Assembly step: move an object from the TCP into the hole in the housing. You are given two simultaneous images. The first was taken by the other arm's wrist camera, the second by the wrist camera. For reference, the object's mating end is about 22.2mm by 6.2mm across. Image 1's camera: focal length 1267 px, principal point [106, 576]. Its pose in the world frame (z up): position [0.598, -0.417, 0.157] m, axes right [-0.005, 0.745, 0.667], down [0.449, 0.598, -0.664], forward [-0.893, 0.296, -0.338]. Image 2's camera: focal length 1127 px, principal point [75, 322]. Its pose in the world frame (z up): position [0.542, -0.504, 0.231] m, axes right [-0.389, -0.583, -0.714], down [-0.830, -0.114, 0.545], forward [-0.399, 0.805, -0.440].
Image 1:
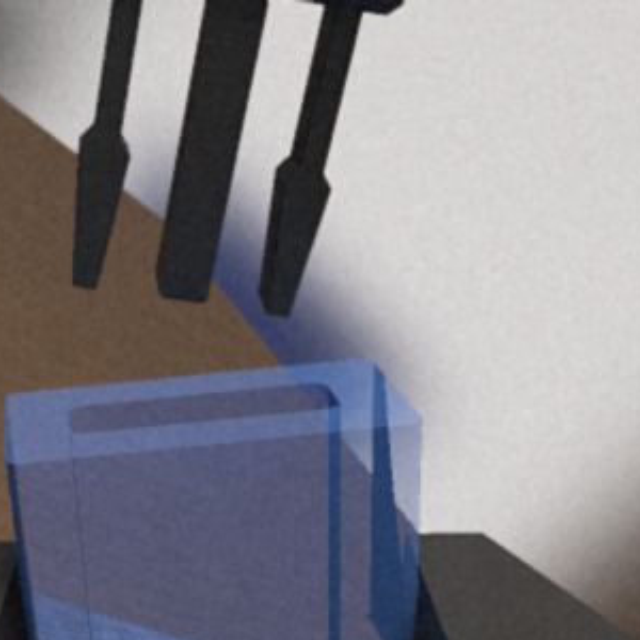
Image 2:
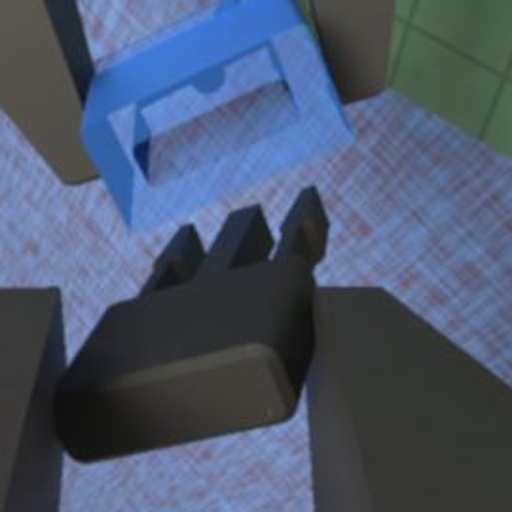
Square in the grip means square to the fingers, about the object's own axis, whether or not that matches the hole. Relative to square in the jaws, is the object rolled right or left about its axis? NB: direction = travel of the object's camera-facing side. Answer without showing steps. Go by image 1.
Right
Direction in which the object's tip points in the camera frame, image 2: [0.32, -0.45, 0.83]

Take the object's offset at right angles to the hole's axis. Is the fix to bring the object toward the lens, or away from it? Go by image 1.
Toward the lens, 11.7 mm.

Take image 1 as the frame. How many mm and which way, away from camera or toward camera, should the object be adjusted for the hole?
11.7 mm toward the camera.
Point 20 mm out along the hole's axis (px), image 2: [222, 185]
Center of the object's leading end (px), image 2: [253, 226]
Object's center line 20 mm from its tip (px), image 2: [223, 288]

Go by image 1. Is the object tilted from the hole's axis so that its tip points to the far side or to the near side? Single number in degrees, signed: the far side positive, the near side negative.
4
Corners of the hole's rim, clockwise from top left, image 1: [66, 407], [324, 381], [343, 407], [70, 435]
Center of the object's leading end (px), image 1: [179, 291]
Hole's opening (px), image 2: [215, 134]
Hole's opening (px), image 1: [201, 407]
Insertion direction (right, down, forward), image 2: [0.07, -0.46, 0.89]
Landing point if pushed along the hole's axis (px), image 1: [183, 367]

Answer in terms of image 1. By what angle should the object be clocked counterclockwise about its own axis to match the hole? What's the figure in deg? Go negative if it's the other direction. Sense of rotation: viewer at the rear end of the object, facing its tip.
2
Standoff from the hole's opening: 7.3 mm

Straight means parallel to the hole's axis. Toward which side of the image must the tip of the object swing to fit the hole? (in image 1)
Right

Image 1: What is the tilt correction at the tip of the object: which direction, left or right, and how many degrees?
Right, 14°

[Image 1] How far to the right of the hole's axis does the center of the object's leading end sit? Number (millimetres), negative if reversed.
-1.4

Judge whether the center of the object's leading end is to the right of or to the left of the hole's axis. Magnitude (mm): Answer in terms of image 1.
1.4 mm left
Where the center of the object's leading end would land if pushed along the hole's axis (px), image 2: [249, 206]
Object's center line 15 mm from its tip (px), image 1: [212, 124]

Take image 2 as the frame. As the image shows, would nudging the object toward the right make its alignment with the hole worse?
Yes
